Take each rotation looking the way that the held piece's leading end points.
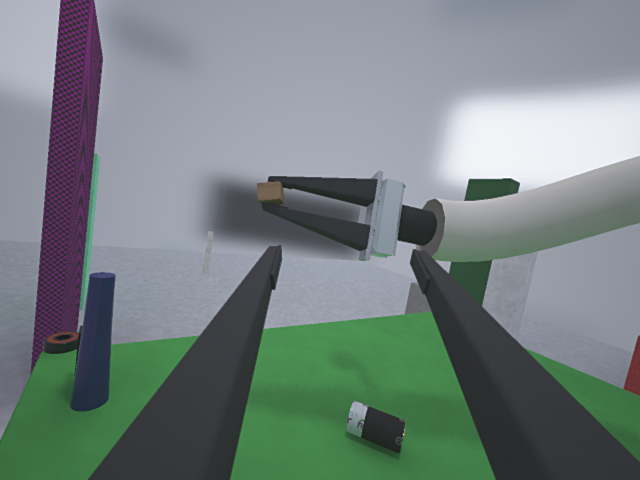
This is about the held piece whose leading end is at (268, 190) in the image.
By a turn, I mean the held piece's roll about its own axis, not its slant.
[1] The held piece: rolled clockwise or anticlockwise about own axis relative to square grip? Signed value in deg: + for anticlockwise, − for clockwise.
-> -14
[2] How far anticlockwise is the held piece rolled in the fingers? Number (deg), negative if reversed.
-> -14
